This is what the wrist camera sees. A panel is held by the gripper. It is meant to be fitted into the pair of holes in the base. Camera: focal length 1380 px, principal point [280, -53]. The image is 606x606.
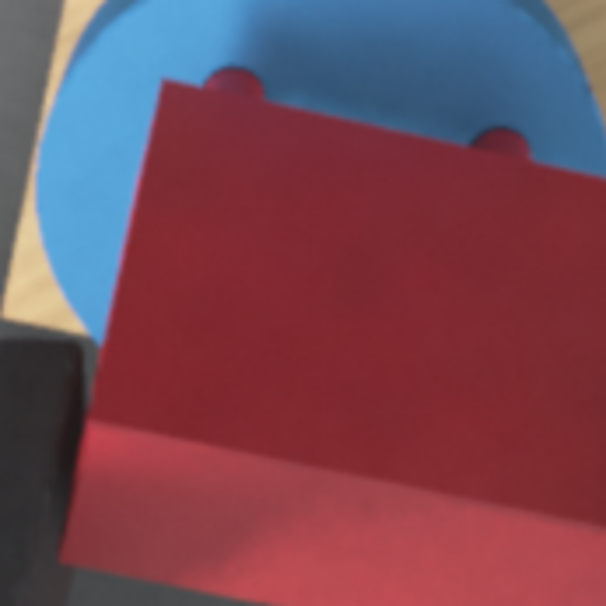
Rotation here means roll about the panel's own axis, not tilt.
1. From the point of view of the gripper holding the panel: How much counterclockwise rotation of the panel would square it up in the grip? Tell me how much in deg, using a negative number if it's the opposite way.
12.5
